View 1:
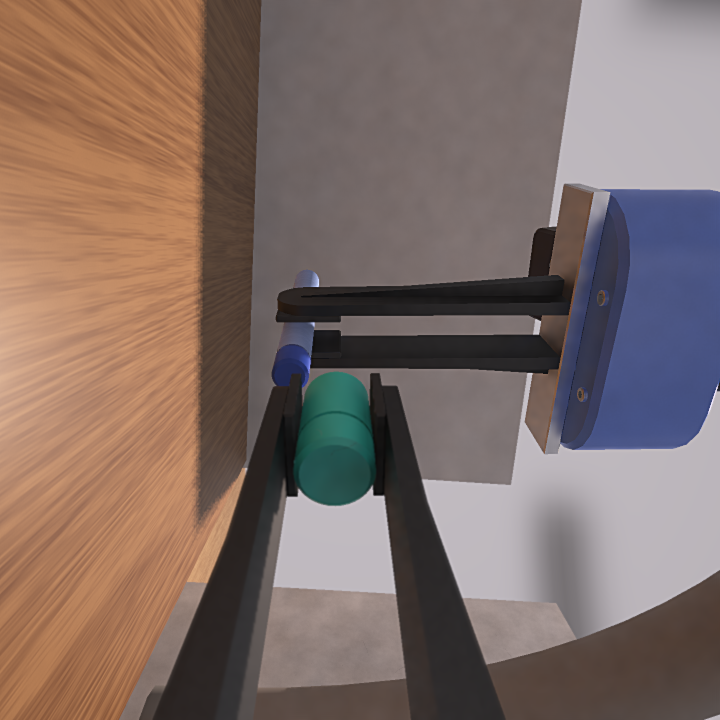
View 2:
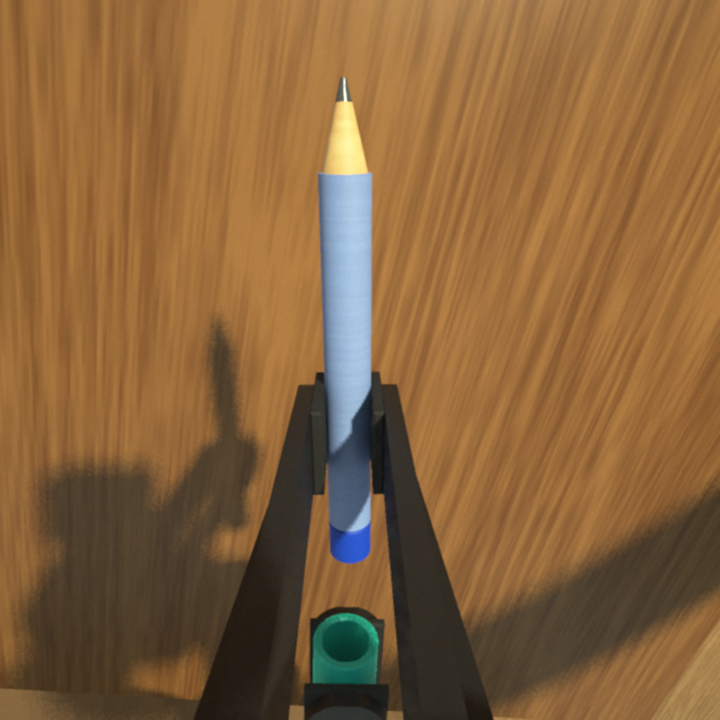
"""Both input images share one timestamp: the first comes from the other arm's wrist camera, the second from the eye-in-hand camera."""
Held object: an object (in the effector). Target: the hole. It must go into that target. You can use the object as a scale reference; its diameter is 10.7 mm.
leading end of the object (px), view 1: x=289, y=376
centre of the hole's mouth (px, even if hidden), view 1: x=336, y=400
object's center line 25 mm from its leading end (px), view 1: x=296, y=342
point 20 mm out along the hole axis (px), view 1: x=336, y=369
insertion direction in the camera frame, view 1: [0.03, 0.38, -0.92]
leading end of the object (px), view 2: x=350, y=551
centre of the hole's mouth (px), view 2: x=346, y=639
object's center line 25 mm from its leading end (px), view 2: x=349, y=472
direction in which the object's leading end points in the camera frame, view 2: [0.00, 0.92, 0.38]
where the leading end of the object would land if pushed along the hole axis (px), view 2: x=348, y=597
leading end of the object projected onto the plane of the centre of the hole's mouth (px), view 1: x=284, y=402
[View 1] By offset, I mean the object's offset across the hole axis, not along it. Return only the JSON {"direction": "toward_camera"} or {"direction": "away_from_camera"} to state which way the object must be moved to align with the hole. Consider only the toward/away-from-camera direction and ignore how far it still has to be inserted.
{"direction": "toward_camera"}
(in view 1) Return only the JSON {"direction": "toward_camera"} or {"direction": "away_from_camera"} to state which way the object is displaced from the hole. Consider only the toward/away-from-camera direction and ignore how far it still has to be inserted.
{"direction": "away_from_camera"}
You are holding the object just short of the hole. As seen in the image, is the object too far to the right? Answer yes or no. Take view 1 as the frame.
No
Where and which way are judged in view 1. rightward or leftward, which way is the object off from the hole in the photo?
leftward
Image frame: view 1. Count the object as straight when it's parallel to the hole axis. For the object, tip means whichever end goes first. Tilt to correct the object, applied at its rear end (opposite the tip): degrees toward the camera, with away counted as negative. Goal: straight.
-2°
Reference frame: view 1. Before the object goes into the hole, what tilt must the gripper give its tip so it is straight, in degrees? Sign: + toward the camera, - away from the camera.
+2°
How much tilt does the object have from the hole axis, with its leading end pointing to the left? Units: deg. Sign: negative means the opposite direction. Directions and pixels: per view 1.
-1
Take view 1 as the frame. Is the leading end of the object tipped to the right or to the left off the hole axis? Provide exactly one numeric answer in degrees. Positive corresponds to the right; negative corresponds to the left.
1
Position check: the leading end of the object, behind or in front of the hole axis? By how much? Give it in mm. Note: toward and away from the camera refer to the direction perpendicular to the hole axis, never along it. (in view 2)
13.3 mm behind
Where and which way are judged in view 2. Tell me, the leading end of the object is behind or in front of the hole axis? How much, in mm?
13.3 mm behind
